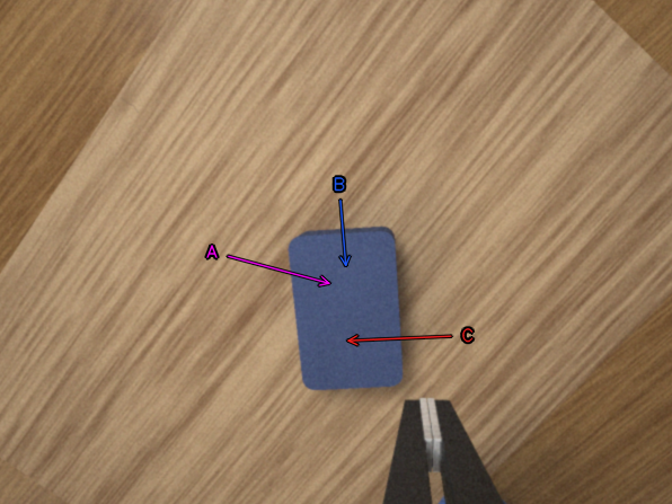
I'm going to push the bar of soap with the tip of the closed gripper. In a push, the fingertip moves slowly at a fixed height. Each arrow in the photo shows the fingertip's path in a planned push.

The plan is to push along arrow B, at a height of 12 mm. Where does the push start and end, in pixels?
From [340, 199] to [345, 265]

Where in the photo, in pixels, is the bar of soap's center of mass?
[349, 307]

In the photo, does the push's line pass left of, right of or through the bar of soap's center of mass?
Through it

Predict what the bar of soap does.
It slides along with almost no turn.
